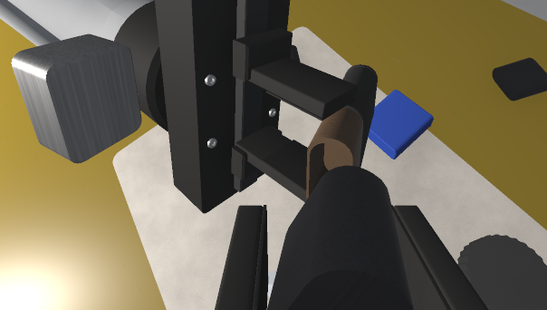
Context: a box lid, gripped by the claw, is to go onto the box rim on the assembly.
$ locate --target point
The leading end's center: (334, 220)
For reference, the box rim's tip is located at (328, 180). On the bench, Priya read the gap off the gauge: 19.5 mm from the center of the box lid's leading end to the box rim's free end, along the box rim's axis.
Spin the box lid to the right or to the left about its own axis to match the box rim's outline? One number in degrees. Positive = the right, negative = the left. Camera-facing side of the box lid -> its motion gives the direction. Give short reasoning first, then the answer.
Across its leading end, its midline runs from (304, 203) to (365, 237)
Matched to the box rim, that would run from (300, 215) to (370, 225)
So it's rolled about 26° to the right
Answer: -26
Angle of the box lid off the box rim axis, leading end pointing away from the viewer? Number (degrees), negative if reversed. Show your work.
Leading end at (334, 220)
20 mm back along its center line: (331, 279)
If it were straight, that would be at (316, 281)
The difference has a component of 7.1 px toward the viewer
At about 2.82 px/mm, that's 7.1 / 2.82 = 2.5 mm
Its back end leans asin(2.5 / 20) = 7° that way, so its leading end points away from the viewer
Answer: +7
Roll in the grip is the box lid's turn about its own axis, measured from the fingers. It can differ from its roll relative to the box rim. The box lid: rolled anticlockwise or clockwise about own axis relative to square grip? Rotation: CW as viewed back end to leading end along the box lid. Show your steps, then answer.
Across its leading end, its midline runs from (304, 203) to (365, 237)
Square in the fingers, that would run from (300, 215) to (370, 224)
So it's rolled about 27° clockwise
Answer: clockwise
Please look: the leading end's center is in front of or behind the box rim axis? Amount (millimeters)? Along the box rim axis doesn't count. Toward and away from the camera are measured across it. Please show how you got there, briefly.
Leading end at (334, 220), box rim at (328, 180)
Gap along the axis ≈ 19.5 mm
Pushed straight on, it lands at (346, 179)
Its miss has a component of 7.7 px toward the viewer
Scale that way ≈ 2.29 px/mm
Offset = 7.7 / 2.29 = 3.4 mm
Answer: 3.4 mm in front
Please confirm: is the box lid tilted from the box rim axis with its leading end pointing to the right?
no
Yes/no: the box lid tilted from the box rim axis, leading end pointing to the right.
no
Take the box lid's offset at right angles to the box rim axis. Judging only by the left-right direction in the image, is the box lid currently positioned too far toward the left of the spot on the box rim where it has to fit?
No
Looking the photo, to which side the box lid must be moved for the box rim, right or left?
Left
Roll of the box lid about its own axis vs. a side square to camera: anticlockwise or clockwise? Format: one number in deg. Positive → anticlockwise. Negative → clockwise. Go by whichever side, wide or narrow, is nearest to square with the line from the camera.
-27
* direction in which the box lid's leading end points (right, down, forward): [0.20, -0.29, 0.93]
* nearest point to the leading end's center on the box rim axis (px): (313, 220)
